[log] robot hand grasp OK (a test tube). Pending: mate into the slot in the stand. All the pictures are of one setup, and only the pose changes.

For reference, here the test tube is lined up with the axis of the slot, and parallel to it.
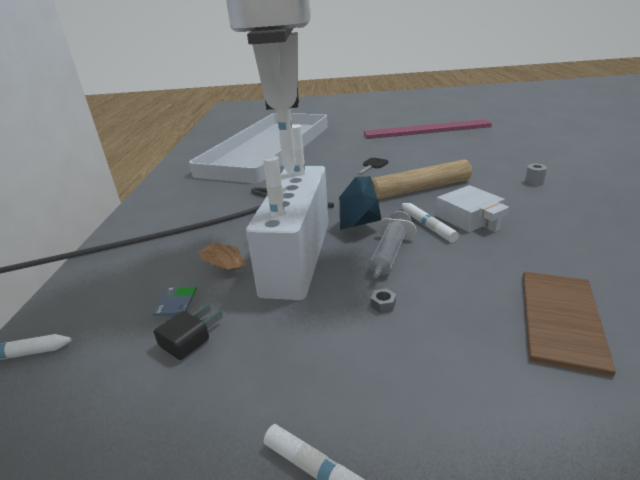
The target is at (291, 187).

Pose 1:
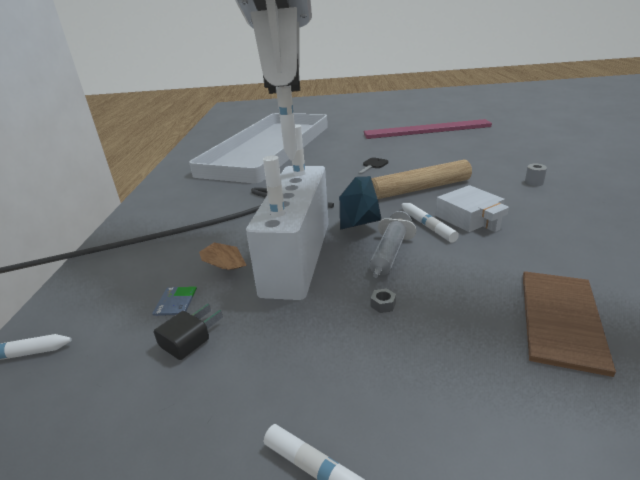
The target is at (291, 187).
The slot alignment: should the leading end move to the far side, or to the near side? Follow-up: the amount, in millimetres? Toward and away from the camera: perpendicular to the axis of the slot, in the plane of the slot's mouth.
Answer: Near side, 1 mm
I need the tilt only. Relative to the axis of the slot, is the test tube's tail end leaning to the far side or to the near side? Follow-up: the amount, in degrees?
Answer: Near side, 5°
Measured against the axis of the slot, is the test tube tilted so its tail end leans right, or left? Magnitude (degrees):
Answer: Left, 1°

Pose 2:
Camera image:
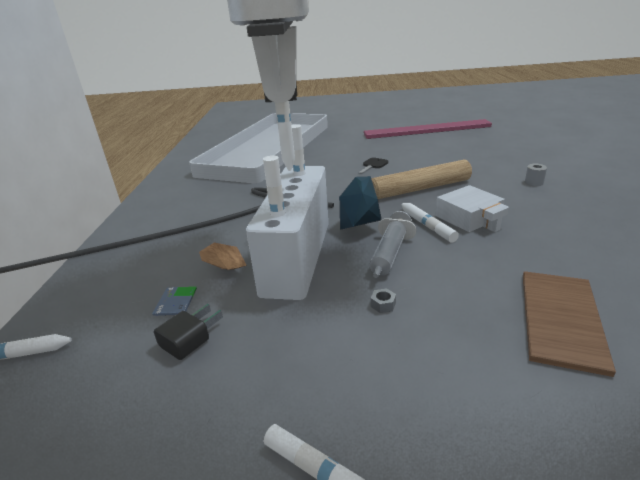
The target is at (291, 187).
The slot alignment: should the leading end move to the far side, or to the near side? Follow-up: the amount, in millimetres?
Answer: 0 mm
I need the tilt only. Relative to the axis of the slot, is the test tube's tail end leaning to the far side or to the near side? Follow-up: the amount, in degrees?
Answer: Far side, 9°
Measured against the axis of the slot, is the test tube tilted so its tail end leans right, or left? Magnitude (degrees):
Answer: 0°

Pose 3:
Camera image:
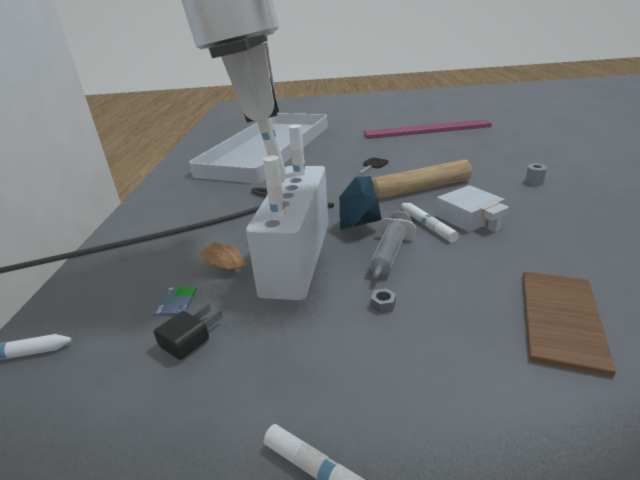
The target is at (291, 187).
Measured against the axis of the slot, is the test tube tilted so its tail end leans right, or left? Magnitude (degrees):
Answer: Left, 9°

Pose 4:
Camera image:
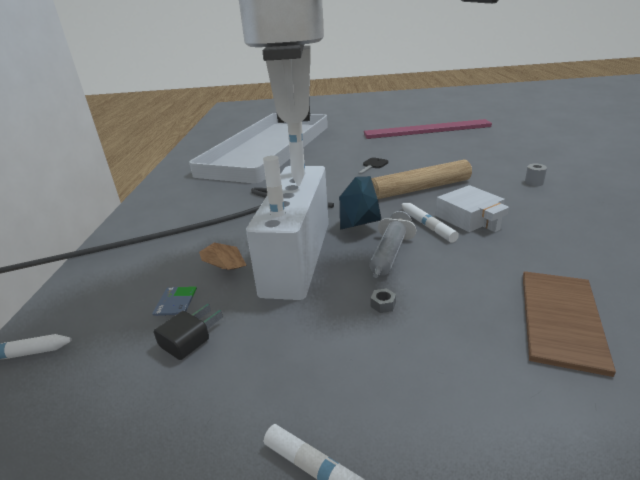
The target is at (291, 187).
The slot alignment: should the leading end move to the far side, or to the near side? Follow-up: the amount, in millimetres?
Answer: Far side, 3 mm
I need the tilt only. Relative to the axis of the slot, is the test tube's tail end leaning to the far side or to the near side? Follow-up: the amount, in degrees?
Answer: Near side, 4°
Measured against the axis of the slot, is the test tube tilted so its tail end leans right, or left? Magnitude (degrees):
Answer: Right, 2°

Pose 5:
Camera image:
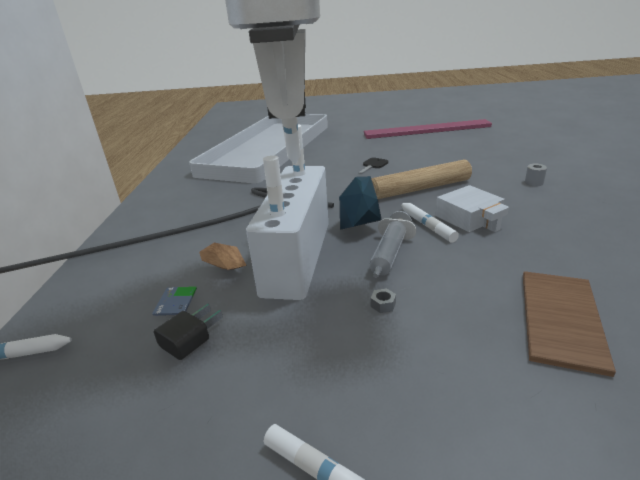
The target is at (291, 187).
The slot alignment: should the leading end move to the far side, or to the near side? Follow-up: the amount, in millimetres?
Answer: Far side, 5 mm
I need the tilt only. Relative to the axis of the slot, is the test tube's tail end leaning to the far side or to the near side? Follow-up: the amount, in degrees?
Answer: Near side, 32°
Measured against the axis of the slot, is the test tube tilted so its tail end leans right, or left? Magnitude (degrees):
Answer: Left, 1°

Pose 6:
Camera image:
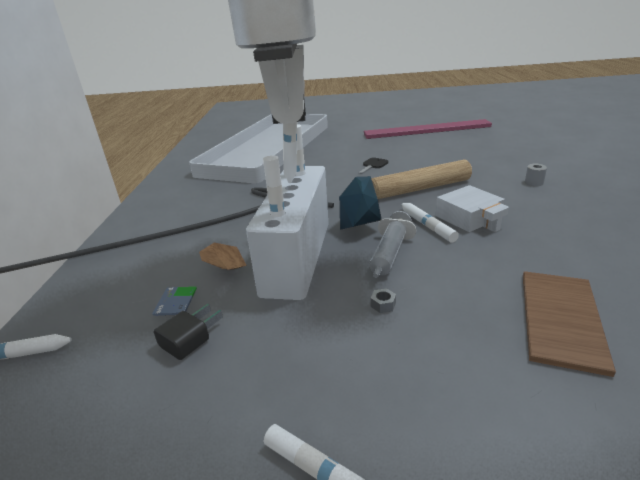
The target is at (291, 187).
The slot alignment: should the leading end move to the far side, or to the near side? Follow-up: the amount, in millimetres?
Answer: Near side, 2 mm
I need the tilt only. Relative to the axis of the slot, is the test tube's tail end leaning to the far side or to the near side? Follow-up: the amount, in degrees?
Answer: Near side, 9°
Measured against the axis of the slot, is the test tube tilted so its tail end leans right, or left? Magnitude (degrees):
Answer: Right, 6°

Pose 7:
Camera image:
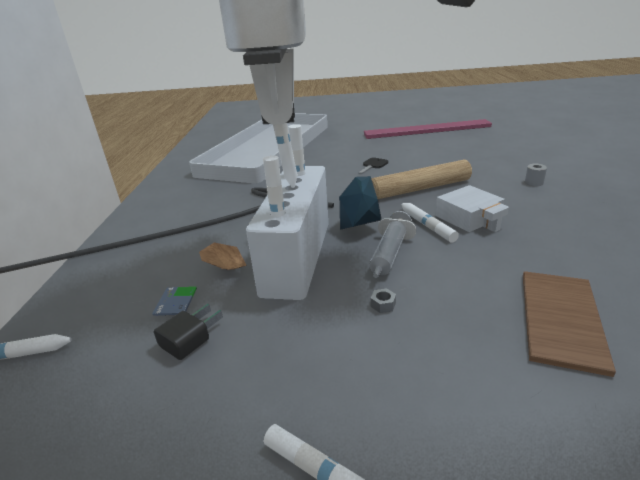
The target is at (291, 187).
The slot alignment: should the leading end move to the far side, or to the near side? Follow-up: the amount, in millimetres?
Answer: Far side, 1 mm
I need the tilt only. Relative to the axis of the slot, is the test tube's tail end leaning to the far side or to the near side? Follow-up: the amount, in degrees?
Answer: Far side, 2°
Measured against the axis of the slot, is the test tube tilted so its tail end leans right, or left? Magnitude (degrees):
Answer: Left, 6°
